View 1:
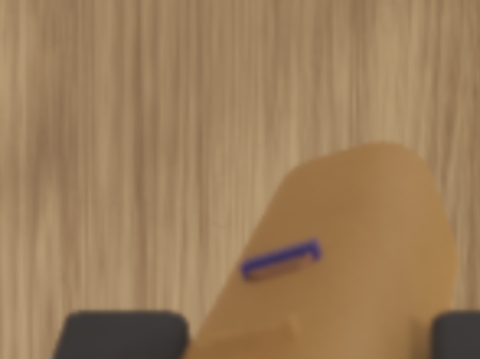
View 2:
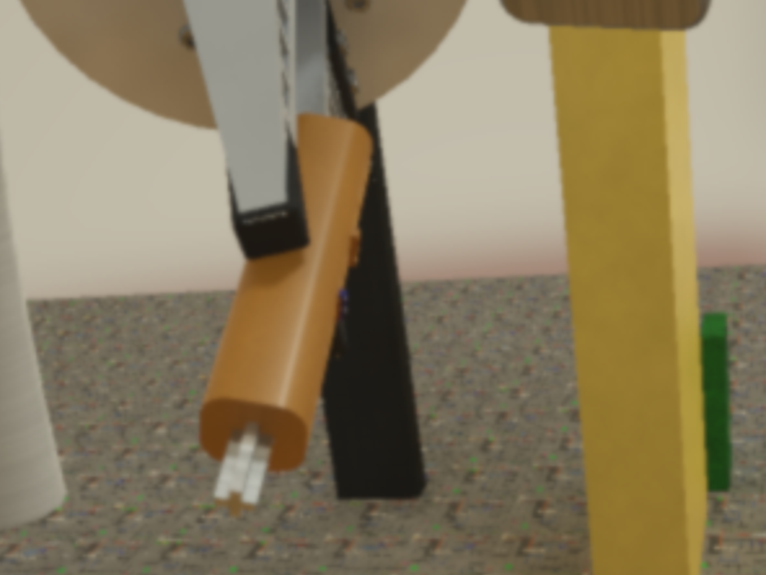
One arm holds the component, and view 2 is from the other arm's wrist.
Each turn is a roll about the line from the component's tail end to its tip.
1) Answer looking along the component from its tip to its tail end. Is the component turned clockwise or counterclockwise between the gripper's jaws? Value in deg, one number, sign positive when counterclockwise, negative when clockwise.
-18
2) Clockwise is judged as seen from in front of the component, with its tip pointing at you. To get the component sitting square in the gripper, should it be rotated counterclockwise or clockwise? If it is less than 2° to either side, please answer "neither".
Counterclockwise
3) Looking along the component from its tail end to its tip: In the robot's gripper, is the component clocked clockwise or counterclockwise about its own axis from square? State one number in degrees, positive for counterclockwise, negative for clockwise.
18
